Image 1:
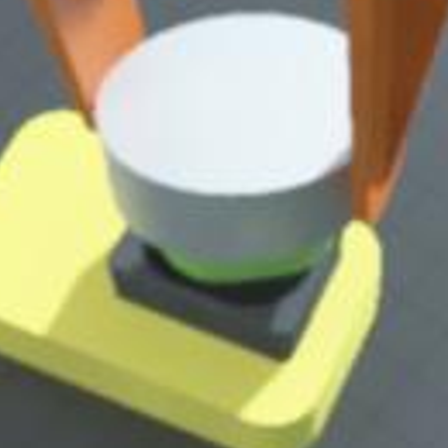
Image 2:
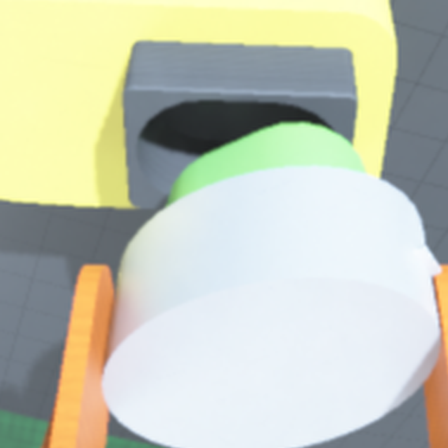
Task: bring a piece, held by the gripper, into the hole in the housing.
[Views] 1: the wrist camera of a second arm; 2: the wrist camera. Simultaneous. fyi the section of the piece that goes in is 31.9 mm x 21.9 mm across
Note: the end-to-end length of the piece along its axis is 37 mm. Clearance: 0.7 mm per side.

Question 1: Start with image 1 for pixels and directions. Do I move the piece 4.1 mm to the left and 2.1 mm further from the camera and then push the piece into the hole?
Not yet. Swing the piece's tail end 3 degrees nearer to the camera, pivoting on its leading end. Turn it 32 degrees clockwise, as seen from its tail end. Then make that move, and slide it straight in.
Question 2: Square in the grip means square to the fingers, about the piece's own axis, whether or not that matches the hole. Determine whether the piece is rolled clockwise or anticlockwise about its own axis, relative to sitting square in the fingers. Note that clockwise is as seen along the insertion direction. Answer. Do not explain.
Anticlockwise
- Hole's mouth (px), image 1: [226, 240]
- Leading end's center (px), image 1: [248, 227]
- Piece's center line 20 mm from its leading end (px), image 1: [245, 163]
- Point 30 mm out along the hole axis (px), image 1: [216, 150]
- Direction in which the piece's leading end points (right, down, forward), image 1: [-0.03, 0.50, 0.86]
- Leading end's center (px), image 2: [267, 188]
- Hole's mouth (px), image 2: [238, 156]
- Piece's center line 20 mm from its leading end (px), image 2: [267, 281]
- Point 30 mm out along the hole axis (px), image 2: [234, 300]
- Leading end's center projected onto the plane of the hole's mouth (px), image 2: [267, 156]
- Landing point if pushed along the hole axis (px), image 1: [249, 248]
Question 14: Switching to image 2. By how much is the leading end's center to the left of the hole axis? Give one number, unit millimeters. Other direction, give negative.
-4.6
